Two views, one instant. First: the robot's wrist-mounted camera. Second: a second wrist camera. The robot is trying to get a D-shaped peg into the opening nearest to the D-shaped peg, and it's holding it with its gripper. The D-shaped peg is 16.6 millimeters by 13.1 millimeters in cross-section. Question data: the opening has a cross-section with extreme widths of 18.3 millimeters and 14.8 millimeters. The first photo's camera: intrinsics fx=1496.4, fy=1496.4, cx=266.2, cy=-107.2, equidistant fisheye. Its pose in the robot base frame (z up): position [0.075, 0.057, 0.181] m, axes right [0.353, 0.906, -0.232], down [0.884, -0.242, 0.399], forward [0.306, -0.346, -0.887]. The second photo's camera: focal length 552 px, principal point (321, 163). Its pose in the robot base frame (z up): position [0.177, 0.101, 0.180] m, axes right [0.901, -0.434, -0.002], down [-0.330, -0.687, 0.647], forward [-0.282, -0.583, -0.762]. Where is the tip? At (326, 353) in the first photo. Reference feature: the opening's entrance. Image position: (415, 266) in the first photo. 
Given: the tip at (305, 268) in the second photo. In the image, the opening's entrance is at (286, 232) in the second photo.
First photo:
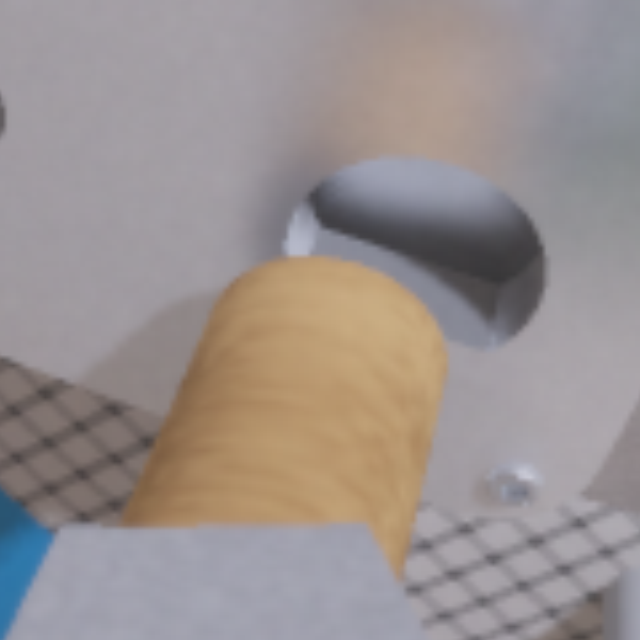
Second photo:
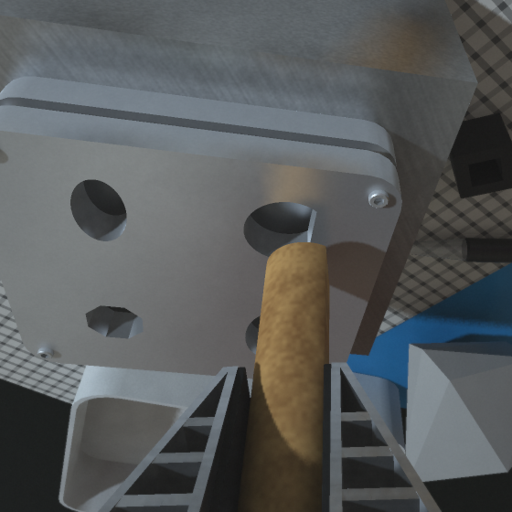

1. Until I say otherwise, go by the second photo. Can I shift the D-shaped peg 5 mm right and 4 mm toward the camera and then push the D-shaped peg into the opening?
No. That move goes the wrong way. Twist the D-shaped peg 13° clockwise, as seen from its rear end. Move the D-shaped peg 5 mm left and 4 mm toward the camera. Then guide it straight in.
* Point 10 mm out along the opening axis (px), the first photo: (391, 359)
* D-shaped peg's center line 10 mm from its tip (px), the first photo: (294, 452)
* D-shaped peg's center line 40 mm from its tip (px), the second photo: (295, 469)
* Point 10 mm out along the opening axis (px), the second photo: (283, 269)
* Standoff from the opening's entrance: 6 mm
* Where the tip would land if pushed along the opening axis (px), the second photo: (306, 246)
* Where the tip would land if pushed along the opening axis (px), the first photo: (343, 299)
